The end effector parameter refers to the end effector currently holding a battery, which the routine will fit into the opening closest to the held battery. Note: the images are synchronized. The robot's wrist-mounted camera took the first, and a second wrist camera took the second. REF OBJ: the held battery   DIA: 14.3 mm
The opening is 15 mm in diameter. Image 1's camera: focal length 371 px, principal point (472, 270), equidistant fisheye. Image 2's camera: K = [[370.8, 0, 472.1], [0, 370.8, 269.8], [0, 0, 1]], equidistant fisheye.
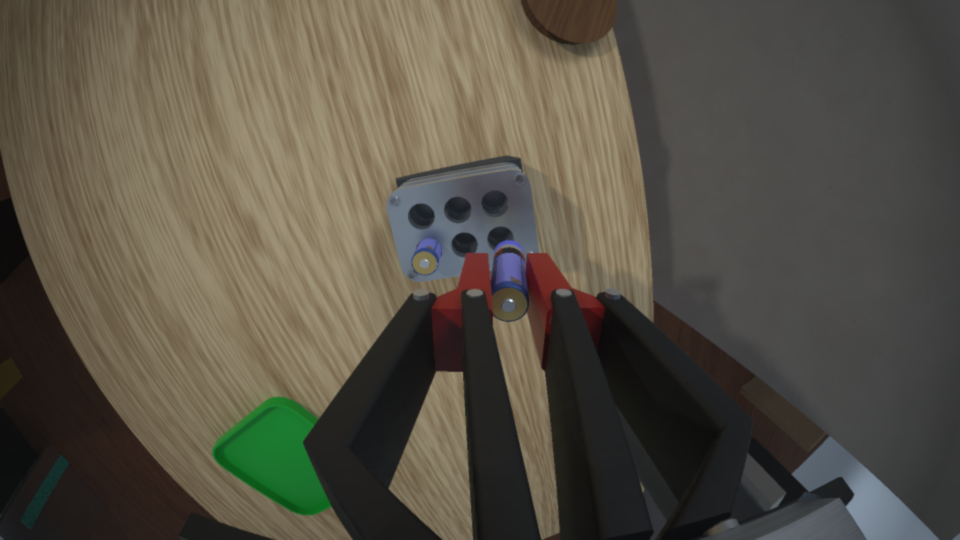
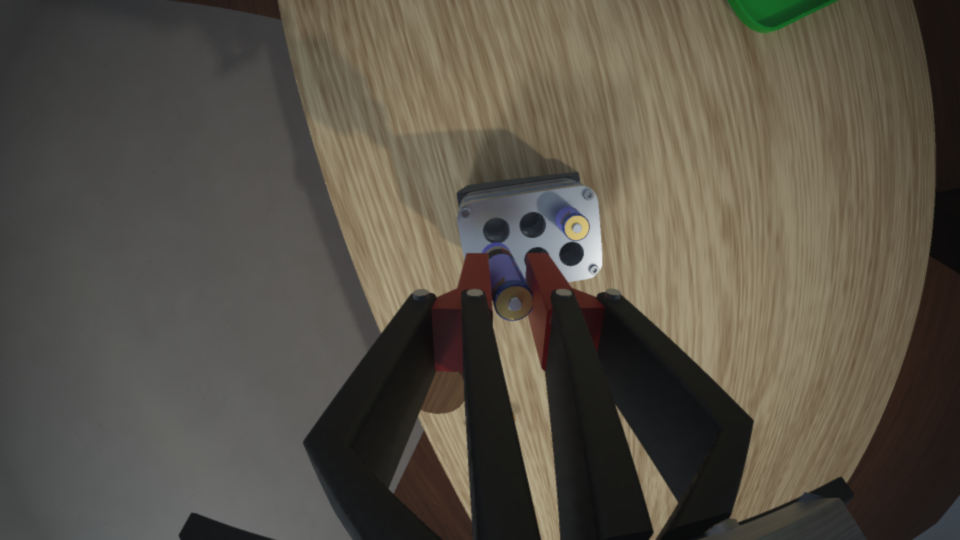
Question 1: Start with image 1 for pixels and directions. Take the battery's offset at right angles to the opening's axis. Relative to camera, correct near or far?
Far

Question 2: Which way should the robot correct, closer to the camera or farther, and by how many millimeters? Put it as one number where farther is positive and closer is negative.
+3.2 mm

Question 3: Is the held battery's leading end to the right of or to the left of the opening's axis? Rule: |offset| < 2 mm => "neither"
right

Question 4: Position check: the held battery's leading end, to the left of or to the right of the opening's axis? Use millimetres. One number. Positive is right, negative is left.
+2.6

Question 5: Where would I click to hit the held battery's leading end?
(509, 254)

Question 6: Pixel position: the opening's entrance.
(500, 239)

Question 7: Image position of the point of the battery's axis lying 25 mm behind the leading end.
(508, 275)

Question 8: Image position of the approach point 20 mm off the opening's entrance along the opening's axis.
(502, 251)

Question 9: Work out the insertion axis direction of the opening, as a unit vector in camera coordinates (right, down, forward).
[0.01, -0.39, 0.92]

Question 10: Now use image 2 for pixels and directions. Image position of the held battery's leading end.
(495, 256)

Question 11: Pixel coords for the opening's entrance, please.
(496, 230)

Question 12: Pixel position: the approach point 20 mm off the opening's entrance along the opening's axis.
(498, 240)

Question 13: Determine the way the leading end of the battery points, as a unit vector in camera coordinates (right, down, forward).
[-0.07, -0.35, 0.93]

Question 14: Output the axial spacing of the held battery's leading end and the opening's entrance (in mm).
34.3

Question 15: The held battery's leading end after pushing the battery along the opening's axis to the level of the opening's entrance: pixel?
(493, 237)

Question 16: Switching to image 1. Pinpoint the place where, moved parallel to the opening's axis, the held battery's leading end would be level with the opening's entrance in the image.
(504, 233)

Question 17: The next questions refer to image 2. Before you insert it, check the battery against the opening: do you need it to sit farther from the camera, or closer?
Closer

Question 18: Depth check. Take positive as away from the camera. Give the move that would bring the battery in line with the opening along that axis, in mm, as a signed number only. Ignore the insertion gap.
-3.3

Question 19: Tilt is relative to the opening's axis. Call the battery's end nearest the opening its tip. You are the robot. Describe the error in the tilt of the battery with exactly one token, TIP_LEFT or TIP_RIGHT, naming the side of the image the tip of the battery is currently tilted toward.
TIP_LEFT
